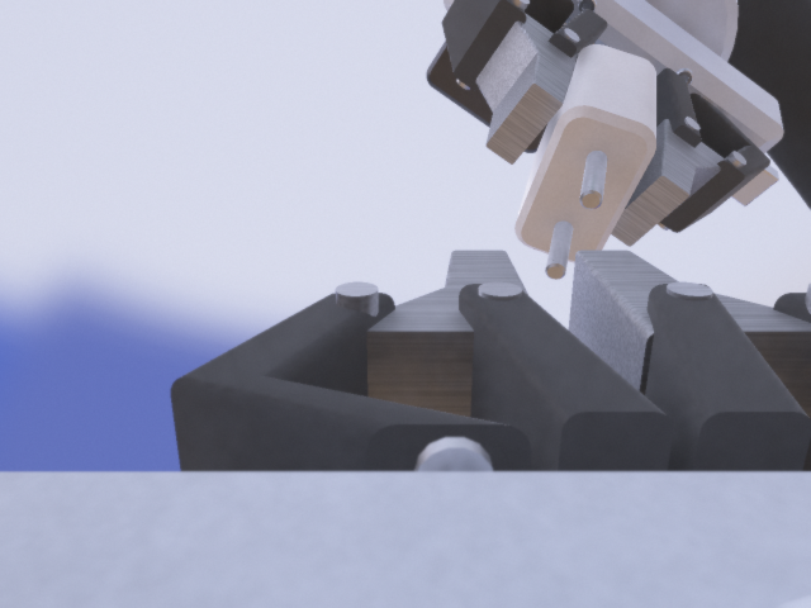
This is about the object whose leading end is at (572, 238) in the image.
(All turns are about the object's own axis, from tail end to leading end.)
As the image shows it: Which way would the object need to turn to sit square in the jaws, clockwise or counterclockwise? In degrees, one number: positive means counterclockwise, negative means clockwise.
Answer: -17

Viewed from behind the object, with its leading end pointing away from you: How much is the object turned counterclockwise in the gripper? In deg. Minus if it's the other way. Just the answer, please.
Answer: -17
